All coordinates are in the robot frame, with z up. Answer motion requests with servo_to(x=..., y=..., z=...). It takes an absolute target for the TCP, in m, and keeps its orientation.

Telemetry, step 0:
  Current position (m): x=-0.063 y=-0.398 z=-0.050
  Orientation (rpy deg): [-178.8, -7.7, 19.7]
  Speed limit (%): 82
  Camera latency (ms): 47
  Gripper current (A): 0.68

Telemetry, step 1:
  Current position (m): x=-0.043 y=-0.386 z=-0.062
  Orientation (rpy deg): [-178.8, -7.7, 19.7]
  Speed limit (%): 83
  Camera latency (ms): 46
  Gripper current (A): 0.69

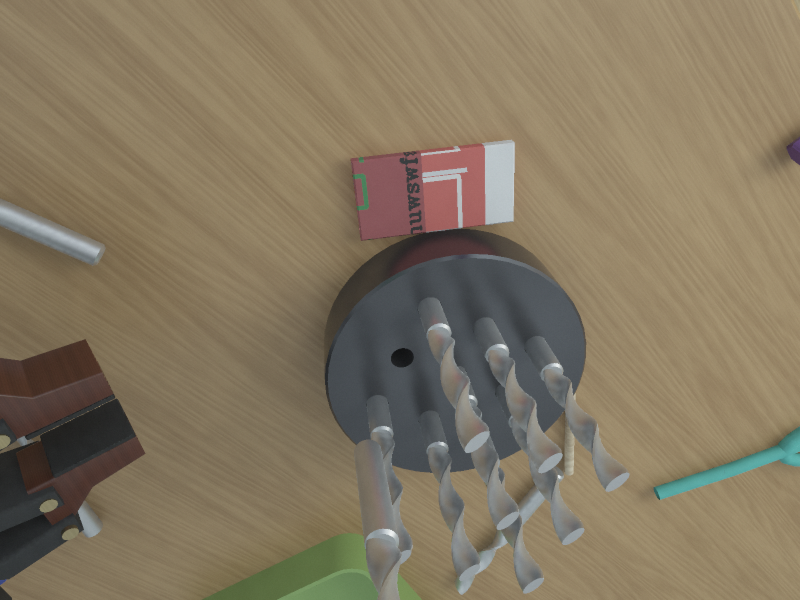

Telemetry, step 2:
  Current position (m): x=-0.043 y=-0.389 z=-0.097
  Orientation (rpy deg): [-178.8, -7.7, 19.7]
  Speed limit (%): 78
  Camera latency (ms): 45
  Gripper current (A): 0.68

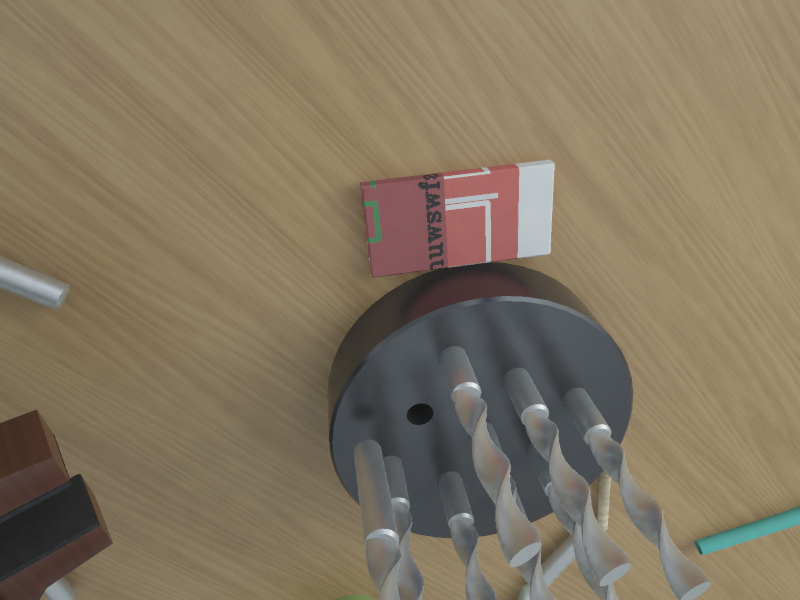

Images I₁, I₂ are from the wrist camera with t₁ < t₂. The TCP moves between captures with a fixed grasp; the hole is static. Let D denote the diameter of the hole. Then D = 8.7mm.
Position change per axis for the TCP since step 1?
x=0.000 y=-0.003 z=-0.035

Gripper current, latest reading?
0.68 A

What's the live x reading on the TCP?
-0.043 m
